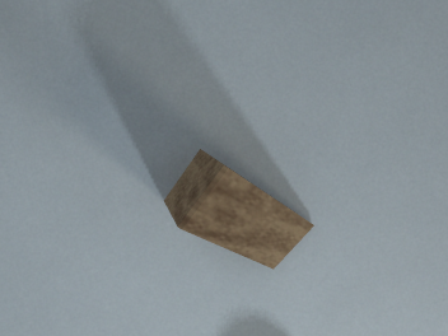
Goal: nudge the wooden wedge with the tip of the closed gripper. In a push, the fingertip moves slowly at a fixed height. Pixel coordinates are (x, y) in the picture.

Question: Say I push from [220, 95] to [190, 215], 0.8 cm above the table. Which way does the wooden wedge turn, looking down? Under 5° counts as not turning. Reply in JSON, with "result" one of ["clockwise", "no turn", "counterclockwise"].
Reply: {"result": "counterclockwise"}
